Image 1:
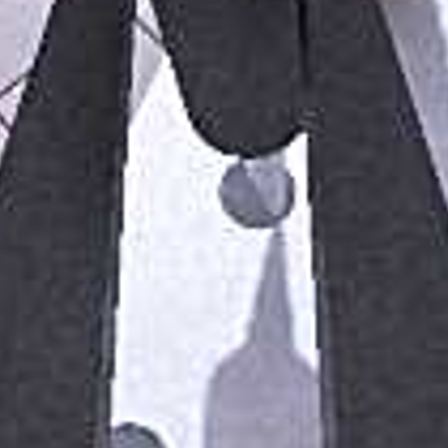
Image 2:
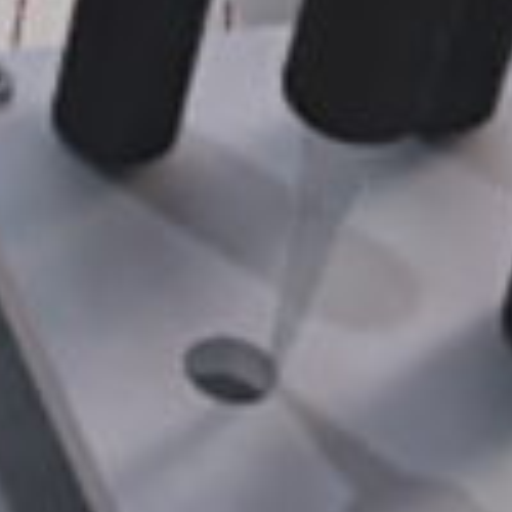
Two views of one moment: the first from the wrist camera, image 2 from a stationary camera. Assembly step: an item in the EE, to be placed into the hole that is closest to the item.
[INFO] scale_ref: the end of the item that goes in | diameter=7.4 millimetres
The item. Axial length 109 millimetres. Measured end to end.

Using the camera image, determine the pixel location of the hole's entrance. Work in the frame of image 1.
(257, 192)
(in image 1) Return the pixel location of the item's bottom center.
(276, 210)
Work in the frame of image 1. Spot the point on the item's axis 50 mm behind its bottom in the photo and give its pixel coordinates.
(240, 54)
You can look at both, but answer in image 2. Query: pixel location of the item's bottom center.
(276, 361)
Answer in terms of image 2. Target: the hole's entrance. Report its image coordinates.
(231, 370)
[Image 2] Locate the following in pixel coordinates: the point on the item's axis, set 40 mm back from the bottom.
(356, 83)
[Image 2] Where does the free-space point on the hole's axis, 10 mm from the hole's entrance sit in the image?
(250, 295)
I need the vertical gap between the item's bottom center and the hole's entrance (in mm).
3 mm
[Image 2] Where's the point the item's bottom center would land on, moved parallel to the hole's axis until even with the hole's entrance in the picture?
(271, 382)
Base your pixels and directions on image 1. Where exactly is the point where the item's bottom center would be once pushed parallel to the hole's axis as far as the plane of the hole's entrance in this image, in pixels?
(276, 218)
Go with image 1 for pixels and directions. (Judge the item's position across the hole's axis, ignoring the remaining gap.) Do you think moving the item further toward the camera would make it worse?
Yes
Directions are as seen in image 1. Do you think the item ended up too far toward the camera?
Yes
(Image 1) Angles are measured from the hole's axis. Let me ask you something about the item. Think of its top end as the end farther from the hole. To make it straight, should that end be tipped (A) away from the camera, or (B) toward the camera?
A
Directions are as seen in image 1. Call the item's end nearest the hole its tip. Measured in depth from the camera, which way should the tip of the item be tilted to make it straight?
Toward the camera
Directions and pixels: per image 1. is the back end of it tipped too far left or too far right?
left
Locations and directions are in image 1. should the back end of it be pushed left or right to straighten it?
right
